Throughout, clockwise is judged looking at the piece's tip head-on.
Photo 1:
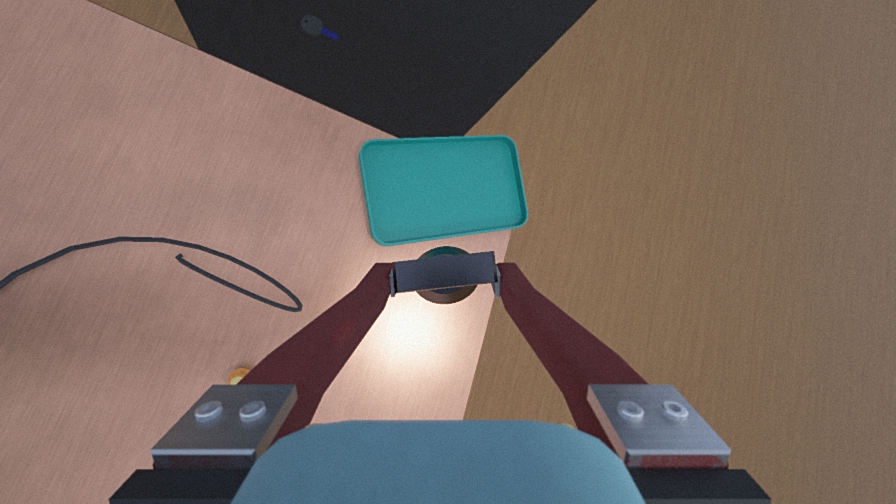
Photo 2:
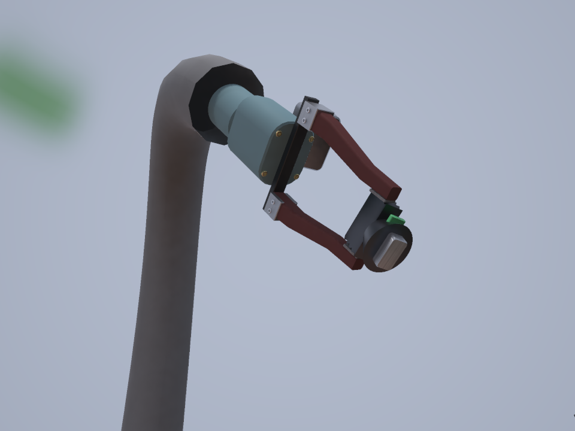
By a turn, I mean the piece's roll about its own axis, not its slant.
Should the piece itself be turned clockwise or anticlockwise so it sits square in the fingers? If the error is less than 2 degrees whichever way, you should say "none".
anticlockwise

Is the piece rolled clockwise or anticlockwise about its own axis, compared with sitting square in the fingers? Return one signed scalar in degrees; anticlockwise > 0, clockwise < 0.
-6
